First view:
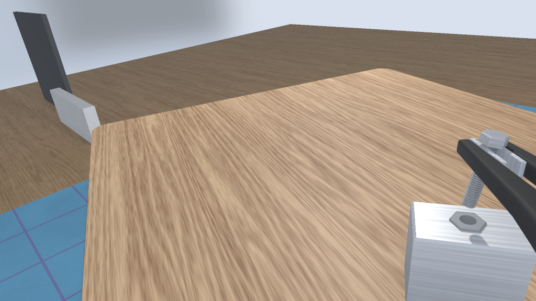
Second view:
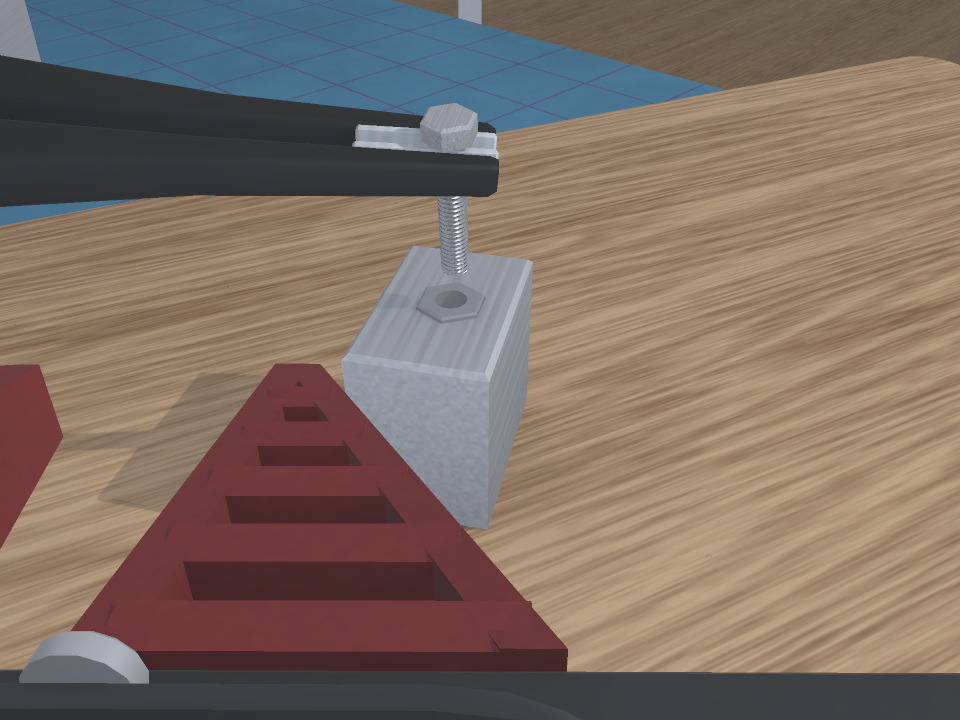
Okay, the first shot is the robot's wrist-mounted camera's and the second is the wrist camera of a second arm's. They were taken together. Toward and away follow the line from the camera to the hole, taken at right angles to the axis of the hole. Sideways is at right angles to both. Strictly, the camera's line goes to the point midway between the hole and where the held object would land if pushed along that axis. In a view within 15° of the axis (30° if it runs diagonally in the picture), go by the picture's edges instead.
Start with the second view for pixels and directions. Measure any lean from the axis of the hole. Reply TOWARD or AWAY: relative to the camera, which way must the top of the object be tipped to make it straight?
AWAY

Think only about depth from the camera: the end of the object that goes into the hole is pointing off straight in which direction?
Away from the camera

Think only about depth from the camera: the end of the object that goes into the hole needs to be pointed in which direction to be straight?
Toward the camera

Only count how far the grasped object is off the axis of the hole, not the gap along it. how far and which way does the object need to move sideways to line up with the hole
0.9 mm left

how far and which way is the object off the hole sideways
0.9 mm right

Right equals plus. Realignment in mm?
-0.9 mm
